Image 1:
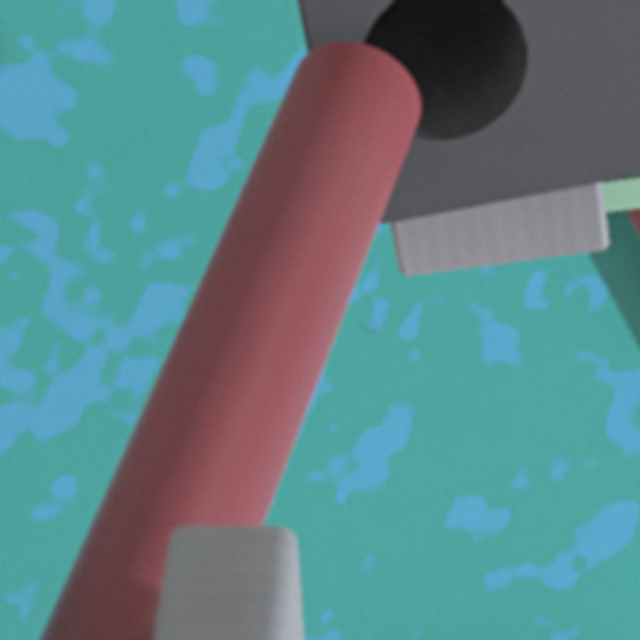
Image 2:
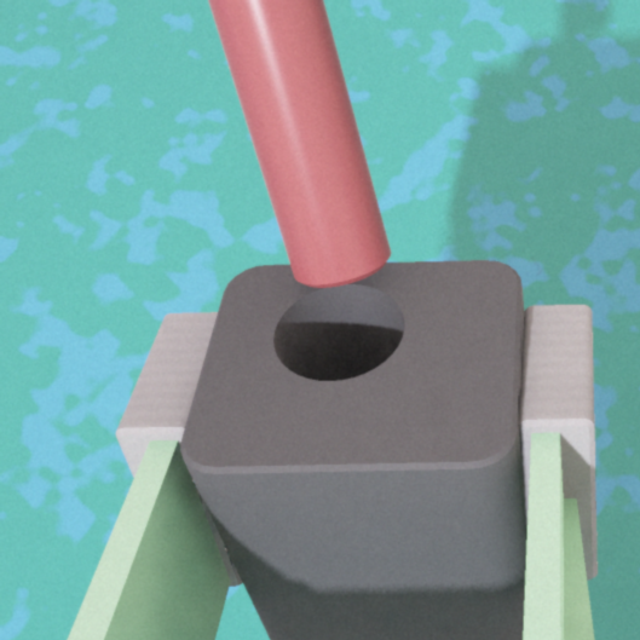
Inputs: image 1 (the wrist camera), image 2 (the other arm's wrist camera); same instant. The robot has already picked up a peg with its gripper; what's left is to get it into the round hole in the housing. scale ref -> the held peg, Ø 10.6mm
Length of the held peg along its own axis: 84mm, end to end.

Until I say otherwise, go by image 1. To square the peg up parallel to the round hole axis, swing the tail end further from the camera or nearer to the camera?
nearer
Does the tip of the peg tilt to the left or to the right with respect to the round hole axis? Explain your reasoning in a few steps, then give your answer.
Tip at (358, 92)
50 mm back along its center line: (163, 561)
If it were straight, that would be at (429, 452)
The difference has a component of 295.1 px to the left
At about 15.69 px/mm, that's 295.1 / 15.69 = 18.8 mm
Its tail end leans asin(18.8 / 50) = 22° that way, so its tip points to the right
So: right
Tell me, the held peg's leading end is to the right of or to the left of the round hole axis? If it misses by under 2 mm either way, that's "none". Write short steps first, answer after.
Tip at (358, 92), round hole at (444, 63)
Gap along the axis ≈ 1.9 mm
Pushed straight in, it lands at (356, 81)
Its miss has a component of 89.9 px to the left
Scale that way ≈ 12.49 px/mm
Offset = 89.9 / 12.49 = 7.2 mm
So: left
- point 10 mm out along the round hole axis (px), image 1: (459, 119)
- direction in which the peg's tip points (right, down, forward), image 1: [0.25, -0.76, 0.60]
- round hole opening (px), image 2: (339, 330)
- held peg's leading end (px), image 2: (344, 269)
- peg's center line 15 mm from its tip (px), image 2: (306, 135)
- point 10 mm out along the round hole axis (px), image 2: (321, 262)
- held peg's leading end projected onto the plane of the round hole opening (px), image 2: (347, 281)
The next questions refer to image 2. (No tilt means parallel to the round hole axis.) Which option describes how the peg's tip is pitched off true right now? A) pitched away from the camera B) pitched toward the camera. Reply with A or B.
B
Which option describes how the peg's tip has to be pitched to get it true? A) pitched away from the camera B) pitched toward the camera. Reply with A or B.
A
